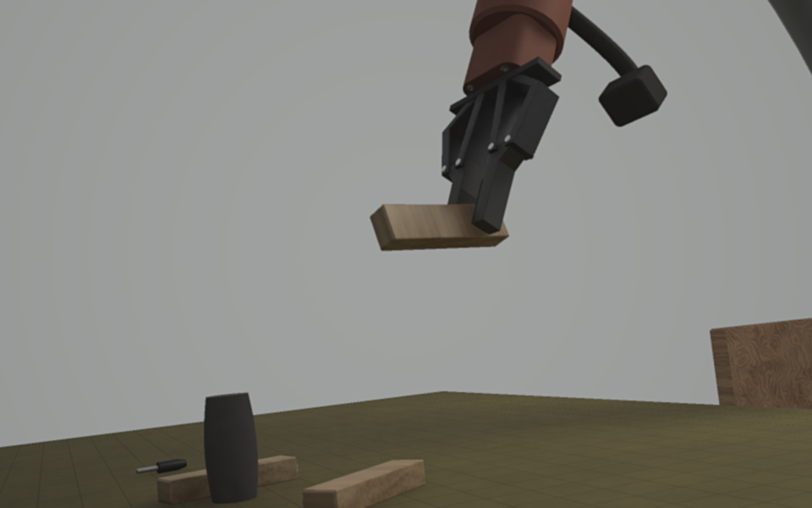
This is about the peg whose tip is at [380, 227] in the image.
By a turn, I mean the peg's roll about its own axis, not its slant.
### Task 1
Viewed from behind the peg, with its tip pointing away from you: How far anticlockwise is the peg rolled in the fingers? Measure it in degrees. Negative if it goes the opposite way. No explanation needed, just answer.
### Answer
-14

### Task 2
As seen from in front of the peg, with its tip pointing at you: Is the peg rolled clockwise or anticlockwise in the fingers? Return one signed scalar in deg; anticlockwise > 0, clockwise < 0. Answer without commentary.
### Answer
+14

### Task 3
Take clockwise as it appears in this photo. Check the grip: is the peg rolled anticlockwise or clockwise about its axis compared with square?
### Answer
Anticlockwise
